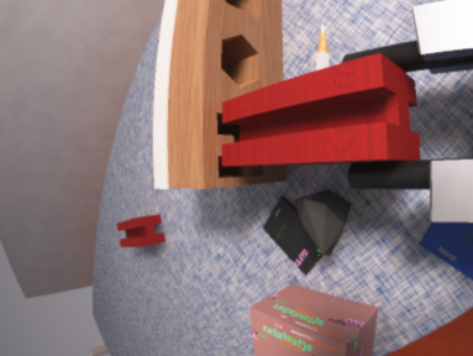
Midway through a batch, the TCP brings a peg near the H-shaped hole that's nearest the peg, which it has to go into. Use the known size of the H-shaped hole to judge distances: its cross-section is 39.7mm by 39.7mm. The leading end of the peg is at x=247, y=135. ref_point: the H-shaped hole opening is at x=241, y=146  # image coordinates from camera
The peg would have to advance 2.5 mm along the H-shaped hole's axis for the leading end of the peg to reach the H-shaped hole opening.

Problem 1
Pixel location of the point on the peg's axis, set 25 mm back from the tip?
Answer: x=273, y=131
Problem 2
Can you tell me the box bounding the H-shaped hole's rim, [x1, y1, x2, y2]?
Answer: [217, 112, 263, 178]
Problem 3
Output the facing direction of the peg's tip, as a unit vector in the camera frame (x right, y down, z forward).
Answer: [-0.75, 0.02, 0.66]
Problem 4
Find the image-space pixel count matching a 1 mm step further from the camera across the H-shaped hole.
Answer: 1.1
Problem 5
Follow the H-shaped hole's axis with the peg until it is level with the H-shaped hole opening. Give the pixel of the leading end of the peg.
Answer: x=244, y=136
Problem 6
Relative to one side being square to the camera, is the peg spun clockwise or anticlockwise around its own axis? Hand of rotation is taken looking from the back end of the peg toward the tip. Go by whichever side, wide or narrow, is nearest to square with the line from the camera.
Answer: clockwise
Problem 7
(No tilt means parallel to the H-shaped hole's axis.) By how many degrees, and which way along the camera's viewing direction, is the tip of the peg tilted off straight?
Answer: 6.4° away from the camera
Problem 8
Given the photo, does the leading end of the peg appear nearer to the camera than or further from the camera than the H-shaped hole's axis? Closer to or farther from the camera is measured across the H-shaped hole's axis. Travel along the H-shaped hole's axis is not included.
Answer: further
